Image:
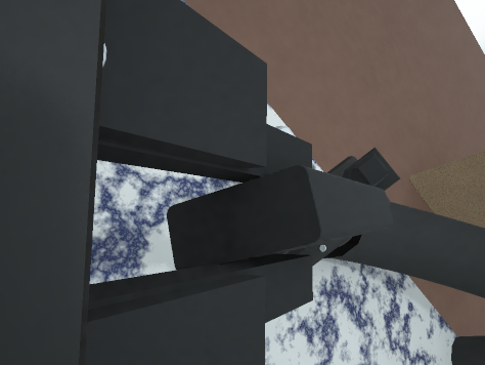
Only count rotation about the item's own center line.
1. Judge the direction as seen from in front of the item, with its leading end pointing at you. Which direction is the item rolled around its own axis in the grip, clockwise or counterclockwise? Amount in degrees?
13° clockwise
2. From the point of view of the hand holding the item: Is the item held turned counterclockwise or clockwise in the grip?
Counterclockwise
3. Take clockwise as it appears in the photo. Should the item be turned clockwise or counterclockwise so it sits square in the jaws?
Clockwise
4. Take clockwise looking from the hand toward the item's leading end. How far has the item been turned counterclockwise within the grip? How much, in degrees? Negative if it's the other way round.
13
